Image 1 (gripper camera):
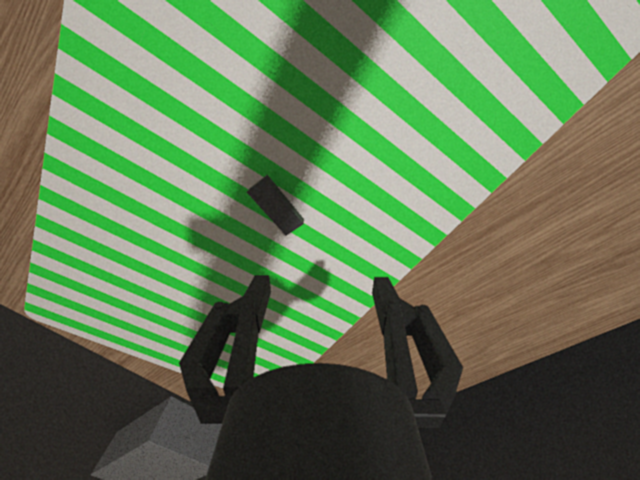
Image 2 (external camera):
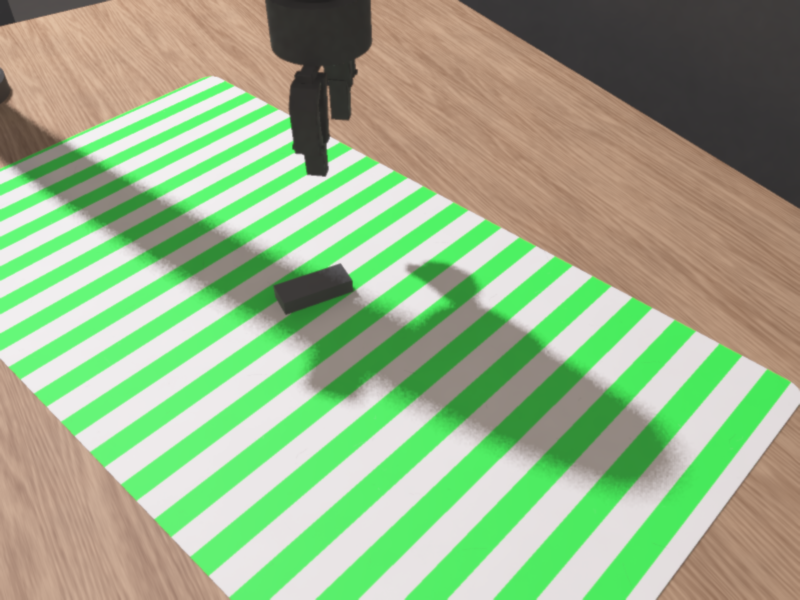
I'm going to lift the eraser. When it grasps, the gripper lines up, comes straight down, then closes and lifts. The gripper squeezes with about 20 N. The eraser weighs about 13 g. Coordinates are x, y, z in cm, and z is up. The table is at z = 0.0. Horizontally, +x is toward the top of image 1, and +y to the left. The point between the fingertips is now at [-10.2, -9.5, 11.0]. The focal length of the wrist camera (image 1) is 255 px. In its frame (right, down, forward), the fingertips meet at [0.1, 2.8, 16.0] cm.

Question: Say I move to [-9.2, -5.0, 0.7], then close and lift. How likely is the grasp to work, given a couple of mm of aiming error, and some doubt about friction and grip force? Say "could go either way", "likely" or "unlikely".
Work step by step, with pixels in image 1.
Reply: Open fingertips: [242, 206] and [309, 207]
Their height above the table: 0.7 cm
Way in: clear.
The fingers overlap it by 0.5 cm from their tips.
Width at the pads: 3.6 cm
Once gripped, the pads press on it head-on.
Weight: about 13 g
Center of mass: [276, 206], 0.1 cm horizontally from the middle of where it's gripped
The pads can hold that.
Answer: likely
